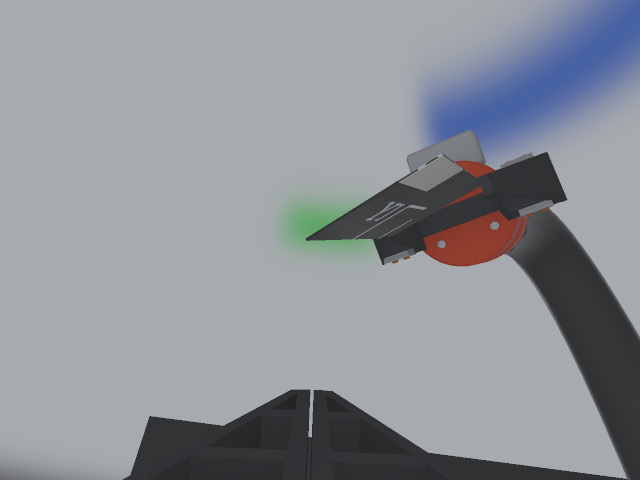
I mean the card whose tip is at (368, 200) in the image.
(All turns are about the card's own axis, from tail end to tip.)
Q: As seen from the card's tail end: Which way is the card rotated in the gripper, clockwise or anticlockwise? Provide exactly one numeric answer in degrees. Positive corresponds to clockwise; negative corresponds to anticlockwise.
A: 8

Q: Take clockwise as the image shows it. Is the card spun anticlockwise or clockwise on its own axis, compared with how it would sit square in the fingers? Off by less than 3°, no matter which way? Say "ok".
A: anticlockwise

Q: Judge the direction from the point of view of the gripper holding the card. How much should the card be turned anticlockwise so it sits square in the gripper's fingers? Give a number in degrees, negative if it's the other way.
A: 8

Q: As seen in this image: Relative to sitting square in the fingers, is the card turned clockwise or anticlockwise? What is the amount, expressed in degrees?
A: 8° anticlockwise
